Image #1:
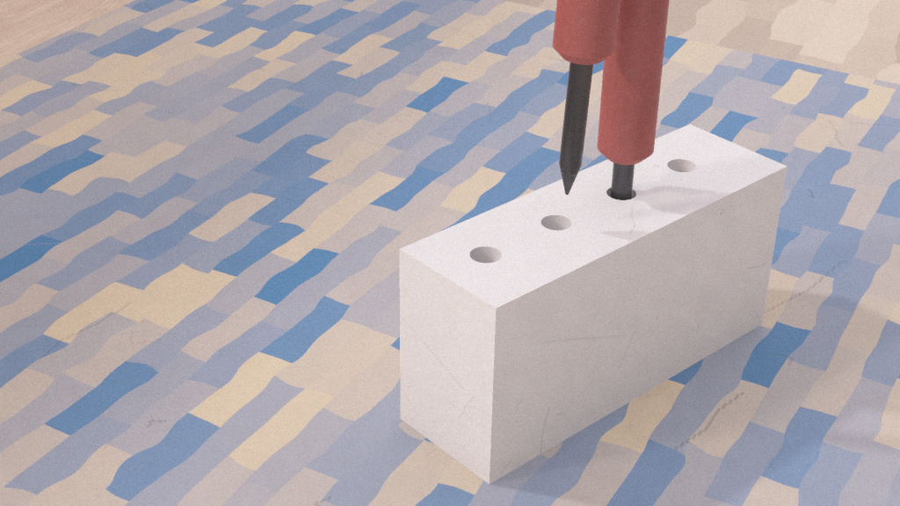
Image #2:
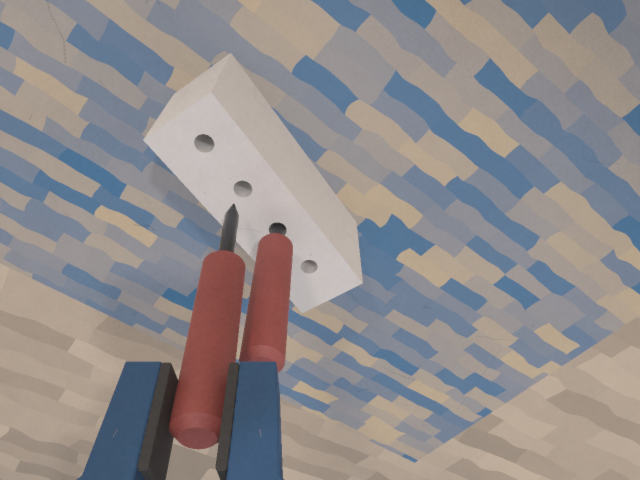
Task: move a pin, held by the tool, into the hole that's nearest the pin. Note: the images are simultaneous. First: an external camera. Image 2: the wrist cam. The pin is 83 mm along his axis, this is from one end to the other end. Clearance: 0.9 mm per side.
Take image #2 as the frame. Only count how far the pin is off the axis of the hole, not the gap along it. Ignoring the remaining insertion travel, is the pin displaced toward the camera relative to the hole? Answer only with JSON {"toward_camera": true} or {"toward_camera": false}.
{"toward_camera": false}
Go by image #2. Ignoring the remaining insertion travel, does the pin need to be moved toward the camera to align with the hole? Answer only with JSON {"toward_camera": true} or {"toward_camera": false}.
{"toward_camera": true}
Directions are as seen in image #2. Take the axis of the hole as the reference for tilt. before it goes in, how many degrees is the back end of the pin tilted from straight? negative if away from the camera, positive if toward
-2.2°
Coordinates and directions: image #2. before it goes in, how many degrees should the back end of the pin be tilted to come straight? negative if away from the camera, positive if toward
+2.2°
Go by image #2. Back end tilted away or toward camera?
away
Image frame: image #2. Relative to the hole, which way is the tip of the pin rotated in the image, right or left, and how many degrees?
Left, 3.3 degrees
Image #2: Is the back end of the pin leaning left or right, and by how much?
Right, 3.3°
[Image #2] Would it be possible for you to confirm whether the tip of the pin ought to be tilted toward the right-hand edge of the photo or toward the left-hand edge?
It ought to be tilted toward the right-hand edge.
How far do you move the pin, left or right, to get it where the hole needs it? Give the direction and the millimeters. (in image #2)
1.7 mm right
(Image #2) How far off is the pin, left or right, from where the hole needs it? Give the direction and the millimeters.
1.7 mm left
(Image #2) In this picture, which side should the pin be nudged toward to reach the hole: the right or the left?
It should be nudged toward the right.
